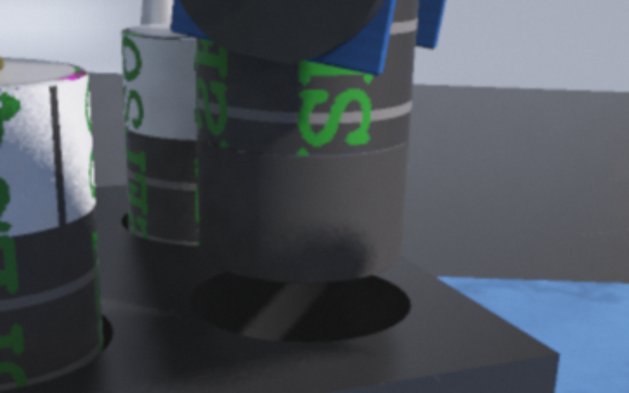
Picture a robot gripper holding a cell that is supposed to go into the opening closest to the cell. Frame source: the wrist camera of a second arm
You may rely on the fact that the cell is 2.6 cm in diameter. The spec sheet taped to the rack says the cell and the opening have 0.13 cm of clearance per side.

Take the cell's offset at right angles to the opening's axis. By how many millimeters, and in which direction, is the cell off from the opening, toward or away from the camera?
1.5 mm away from the camera
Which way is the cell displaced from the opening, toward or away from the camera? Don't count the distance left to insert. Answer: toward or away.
away
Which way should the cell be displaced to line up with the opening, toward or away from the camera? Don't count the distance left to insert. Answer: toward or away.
toward
